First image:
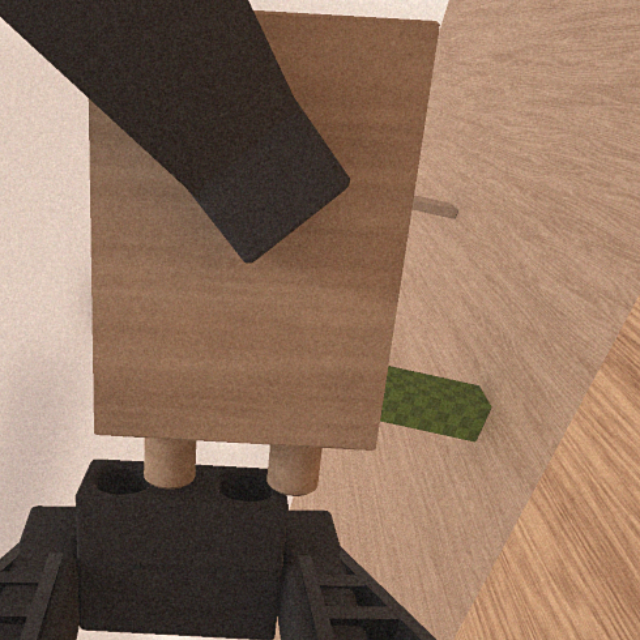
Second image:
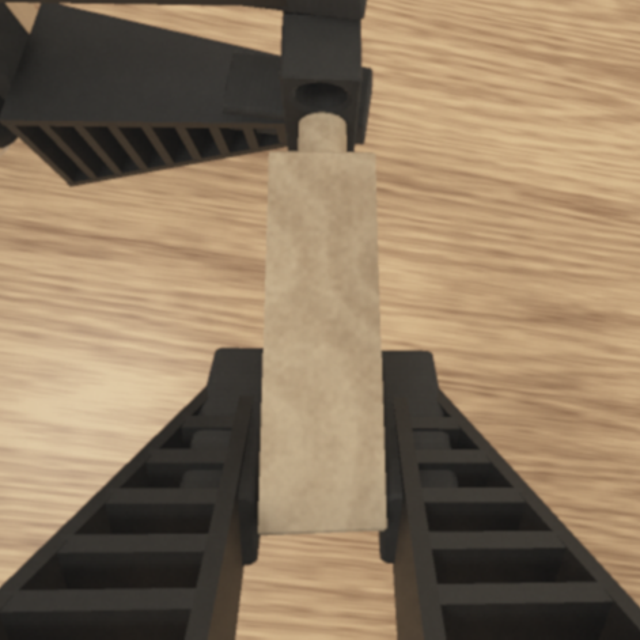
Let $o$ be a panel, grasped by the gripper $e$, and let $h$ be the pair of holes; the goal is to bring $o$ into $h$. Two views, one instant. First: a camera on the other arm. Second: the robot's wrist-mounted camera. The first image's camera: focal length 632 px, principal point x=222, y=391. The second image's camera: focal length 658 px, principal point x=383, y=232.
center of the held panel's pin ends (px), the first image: x=230, y=481
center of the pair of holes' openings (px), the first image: x=184, y=481
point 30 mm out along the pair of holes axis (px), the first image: x=191, y=297
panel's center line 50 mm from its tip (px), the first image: x=252, y=150
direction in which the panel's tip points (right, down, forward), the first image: [-0.05, 0.94, 0.34]
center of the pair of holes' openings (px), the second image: x=321, y=127
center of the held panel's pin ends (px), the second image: x=322, y=147
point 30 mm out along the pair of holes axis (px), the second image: x=317, y=291
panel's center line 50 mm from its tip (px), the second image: x=322, y=421
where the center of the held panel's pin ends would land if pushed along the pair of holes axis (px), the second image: x=322, y=146
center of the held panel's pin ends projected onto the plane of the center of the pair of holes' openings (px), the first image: x=230, y=483

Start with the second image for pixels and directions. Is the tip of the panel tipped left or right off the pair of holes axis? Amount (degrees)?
left, 1°

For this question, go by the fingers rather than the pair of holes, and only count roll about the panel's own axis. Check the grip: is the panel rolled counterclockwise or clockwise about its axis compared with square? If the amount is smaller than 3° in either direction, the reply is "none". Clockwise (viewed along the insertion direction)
none

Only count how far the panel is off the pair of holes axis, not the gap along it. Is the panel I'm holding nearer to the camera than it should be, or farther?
It's farther than it should be.

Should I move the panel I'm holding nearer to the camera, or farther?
I should move it nearer.

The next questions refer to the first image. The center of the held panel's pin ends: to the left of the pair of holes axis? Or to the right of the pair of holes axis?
right

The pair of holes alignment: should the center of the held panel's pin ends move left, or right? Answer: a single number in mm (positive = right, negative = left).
-7.4
